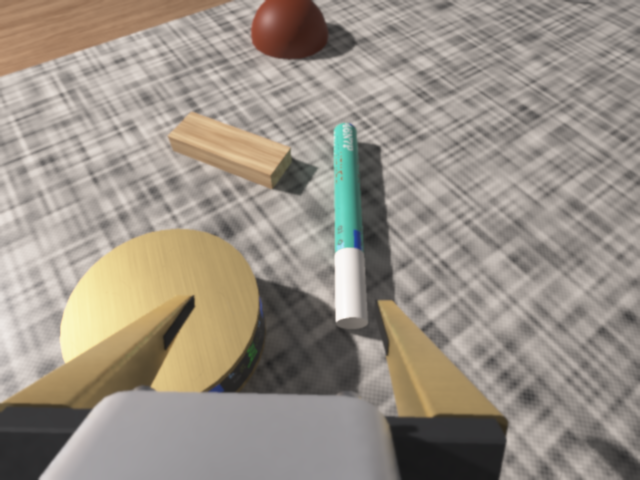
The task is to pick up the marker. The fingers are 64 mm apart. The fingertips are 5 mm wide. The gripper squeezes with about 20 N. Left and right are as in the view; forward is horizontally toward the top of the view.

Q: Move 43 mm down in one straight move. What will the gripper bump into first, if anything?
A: The can

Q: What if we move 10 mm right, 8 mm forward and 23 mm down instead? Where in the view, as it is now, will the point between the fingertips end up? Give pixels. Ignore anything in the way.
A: [313, 308]

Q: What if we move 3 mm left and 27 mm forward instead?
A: [280, 240]

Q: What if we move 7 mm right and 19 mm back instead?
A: [302, 357]

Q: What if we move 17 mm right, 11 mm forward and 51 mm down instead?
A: [327, 327]
